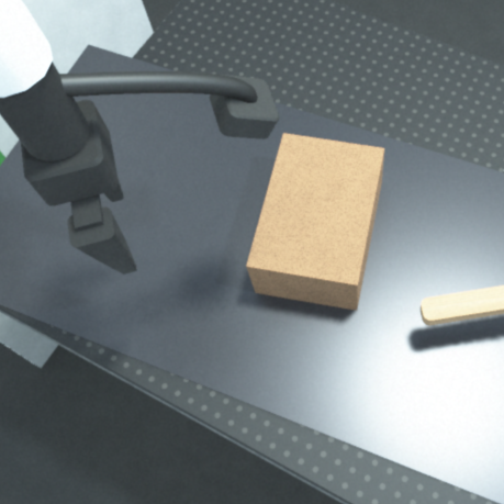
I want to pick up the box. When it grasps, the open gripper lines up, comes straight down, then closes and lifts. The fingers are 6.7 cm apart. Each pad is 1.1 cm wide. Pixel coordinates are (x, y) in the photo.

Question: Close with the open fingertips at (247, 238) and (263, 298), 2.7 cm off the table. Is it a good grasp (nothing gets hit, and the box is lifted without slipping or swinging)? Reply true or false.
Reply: false
